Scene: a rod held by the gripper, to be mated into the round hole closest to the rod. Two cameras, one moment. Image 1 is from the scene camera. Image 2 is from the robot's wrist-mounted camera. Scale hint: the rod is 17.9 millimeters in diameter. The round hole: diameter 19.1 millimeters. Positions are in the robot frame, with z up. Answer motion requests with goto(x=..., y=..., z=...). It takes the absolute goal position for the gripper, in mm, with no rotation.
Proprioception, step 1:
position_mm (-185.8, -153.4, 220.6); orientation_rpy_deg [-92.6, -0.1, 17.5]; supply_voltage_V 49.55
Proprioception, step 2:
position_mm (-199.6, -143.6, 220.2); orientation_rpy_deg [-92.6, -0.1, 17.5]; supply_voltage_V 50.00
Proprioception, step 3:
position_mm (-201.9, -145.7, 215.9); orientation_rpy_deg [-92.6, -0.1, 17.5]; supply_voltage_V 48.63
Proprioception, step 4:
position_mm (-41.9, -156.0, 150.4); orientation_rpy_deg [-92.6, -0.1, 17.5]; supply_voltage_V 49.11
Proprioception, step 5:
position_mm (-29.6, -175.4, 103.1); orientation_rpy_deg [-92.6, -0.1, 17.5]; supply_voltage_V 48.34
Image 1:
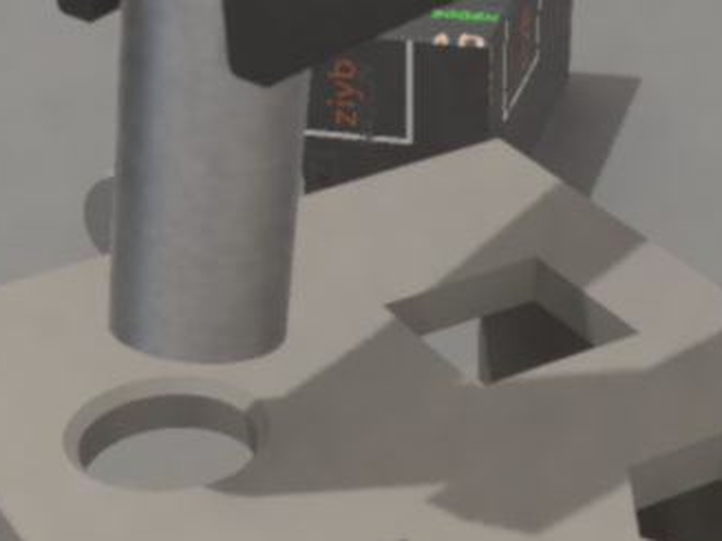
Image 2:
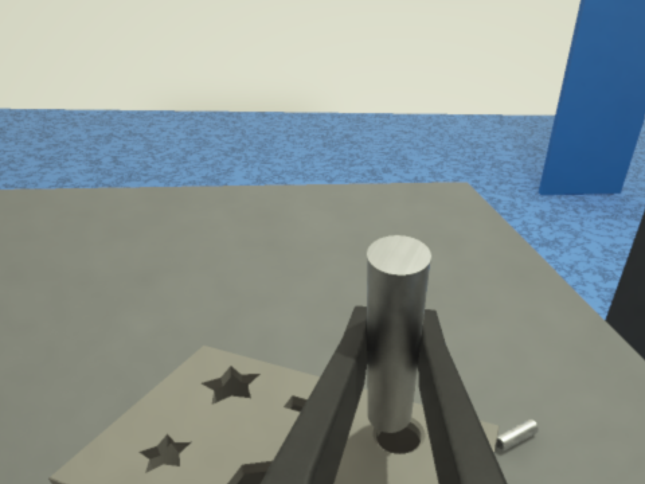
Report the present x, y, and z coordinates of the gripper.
(-29.6, -175.4, 103.1)
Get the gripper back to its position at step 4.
goto(x=-41.9, y=-156.0, z=150.4)
